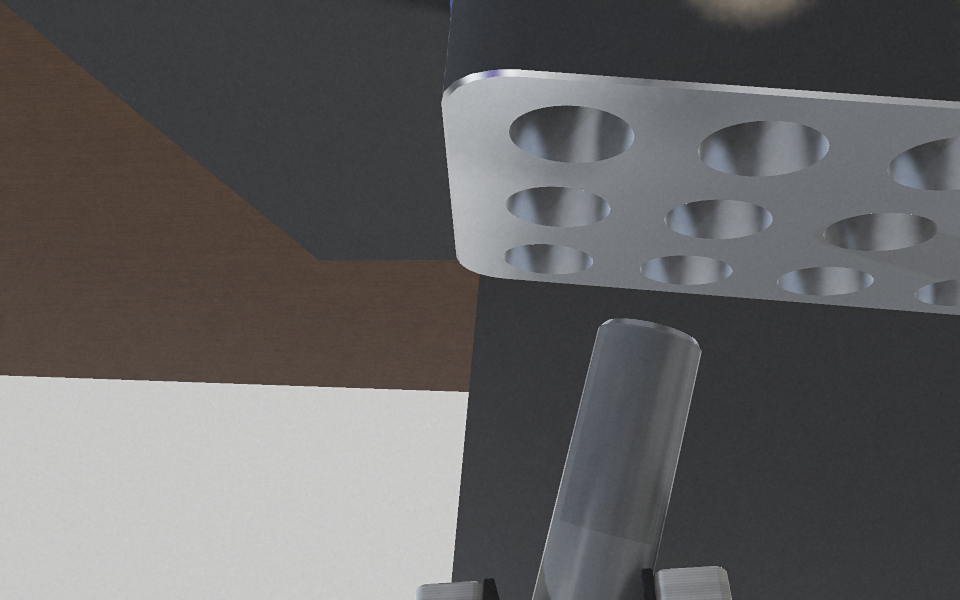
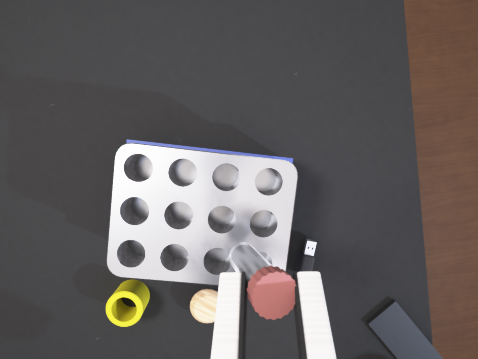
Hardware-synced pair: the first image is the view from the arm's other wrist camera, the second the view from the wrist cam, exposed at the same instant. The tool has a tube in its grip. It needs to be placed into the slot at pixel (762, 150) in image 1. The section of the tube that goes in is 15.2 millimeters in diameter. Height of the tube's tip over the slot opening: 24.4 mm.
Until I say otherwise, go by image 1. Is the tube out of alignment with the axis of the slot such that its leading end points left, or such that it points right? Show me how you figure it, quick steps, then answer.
Leading end at (650, 334)
30 mm back along its center line: (603, 538)
If it were straight, that would be at (642, 545)
The difference has a component of 39.4 px left
At about 7.33 px/mm, that's 39.4 / 7.33 = 5.4 mm
Its back end leans asin(5.4 / 30) = 10° that way, so its leading end points right
=> Right
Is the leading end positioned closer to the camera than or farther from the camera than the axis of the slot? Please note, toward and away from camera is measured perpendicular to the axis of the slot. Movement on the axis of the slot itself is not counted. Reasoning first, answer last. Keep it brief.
Image 1: leading end at (650, 334), slot at (762, 150)
Image 2: leading end at (241, 255), slot at (217, 261)
Let g be the gap along the axis, d the offset away from image 1's camera, and s the offset to the right in image 1
s ≈ -15.0 mm
In image 1 it looks 25.9 mm out along the axis: 0.9 g + 0.44 d + 0.03 s = 25.9
In image 2 it looks -3.4 mm out along the axis: 0.33 g - 0.94 d + 0.13 s = -3.4
Solving: g = 24.3 mm, d = 10.1 mm
=> Farther
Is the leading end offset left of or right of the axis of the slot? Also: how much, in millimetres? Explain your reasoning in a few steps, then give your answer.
Leading end at (650, 334), slot at (762, 150)
Gap along the axis ≈ 24.4 mm
Pushed straight in, it lands at (656, 181)
Its miss has a component of 105.3 px left
Scale that way ≈ 7.01 px/mm
Offset = 105.3 / 7.01 = 15.0 mm
=> 15.0 mm left
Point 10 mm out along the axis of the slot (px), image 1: (762, 216)
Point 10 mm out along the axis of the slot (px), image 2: (217, 267)
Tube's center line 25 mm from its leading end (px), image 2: (254, 271)
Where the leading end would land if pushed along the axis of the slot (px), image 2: (239, 243)
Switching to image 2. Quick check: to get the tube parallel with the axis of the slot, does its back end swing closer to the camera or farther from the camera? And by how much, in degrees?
0°
